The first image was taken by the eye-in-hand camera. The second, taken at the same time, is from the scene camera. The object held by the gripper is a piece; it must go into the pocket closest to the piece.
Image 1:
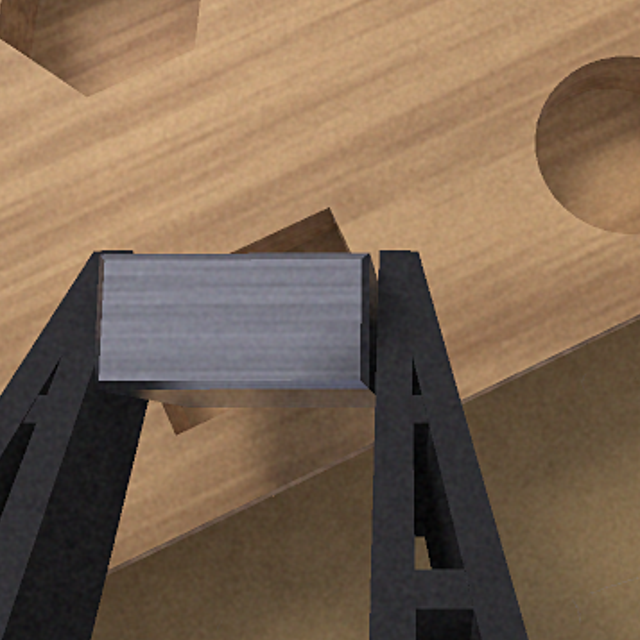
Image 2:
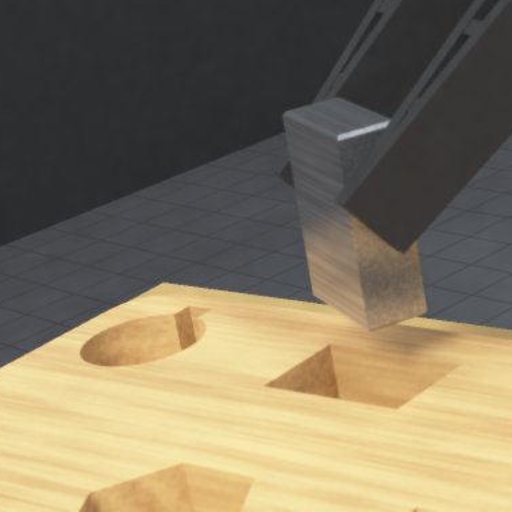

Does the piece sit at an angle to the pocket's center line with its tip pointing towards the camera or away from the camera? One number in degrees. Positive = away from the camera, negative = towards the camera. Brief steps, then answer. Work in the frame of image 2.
Tip at (369, 306)
30 mm back along its center line: (345, 161)
If it were straight, that would be at (343, 161)
The difference has a component of 0.5 px towards the camera
At about 1.5 px/mm, that's 0.5 / 1.5 = 0.3 mm
Its rear end leans asin(0.3 / 30) = 1° that way, so its tip points away from the camera
So: 1
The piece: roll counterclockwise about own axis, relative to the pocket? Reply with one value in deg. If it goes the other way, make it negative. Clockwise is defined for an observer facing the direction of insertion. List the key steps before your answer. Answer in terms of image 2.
Across its tip, its midline runs from (344, 314) to (394, 298)
Matched to the pocket, that would run from (351, 317) to (386, 295)
So it's rolled about 26° clockwise
So: -26
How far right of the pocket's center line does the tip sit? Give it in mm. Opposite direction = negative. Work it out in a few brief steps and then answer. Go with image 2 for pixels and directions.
Tip at (369, 306), pocket at (361, 375)
Gap along the axis ≈ 10.3 mm
Pushed straight in, it lands at (378, 354)
Its miss has a component of 19.5 px right
Scale that way ≈ 5.15 px/mm
Offset = 19.5 / 5.15 = 3.8 mm
So: 3.8
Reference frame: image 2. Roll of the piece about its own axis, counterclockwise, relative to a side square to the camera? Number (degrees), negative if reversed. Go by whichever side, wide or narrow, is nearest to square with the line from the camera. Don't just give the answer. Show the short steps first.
Across its tip, its midline runs from (344, 314) to (394, 298)
Square to the camera, that would run from (341, 310) to (397, 301)
So it's rolled about 23° counterclockwise
So: 23
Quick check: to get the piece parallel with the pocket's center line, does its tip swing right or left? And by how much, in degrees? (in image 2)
Right, 1°
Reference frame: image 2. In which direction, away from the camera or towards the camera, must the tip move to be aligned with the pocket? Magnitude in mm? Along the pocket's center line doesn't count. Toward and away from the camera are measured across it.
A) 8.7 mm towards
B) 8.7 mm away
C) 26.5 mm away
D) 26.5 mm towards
A
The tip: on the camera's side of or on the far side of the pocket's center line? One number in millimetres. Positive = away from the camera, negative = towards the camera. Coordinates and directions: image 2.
8.7
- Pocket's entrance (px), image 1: (254, 319)
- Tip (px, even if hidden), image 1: (290, 359)
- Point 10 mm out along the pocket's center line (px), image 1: (241, 308)
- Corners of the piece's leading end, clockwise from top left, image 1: (201, 317), (381, 317), (381, 402), (199, 402)
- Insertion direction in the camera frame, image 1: [0.01, 0.16, 0.99]
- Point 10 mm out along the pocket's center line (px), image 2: (353, 327)
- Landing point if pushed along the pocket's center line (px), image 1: (299, 367)
